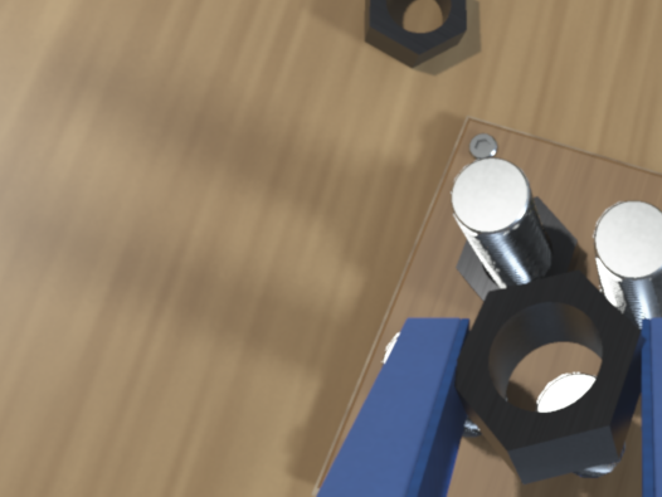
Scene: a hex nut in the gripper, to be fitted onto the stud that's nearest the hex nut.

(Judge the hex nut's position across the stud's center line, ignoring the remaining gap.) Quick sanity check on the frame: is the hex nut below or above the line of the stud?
Above
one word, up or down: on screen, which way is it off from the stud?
up
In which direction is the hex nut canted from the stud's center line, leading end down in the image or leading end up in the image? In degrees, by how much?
17.7 degrees down
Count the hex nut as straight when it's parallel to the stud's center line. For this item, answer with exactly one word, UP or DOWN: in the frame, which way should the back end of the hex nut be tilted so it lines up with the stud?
DOWN
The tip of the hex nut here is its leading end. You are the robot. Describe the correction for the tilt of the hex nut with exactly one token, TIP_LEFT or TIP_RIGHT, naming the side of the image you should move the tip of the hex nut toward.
TIP_LEFT
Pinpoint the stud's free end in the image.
(577, 418)
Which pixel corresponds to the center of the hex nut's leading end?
(558, 393)
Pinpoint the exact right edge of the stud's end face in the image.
(621, 418)
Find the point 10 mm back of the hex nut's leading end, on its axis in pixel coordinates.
(545, 355)
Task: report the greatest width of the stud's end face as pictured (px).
94
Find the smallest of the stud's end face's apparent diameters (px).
86
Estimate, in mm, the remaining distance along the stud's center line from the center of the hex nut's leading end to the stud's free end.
Hard to tell from nearly end-on: about 12 to 27 mm. A side view would help.
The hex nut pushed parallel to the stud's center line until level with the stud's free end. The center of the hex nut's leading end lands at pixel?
(566, 404)
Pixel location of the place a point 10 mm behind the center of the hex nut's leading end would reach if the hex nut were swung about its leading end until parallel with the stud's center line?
(552, 383)
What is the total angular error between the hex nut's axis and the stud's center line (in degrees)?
18.4
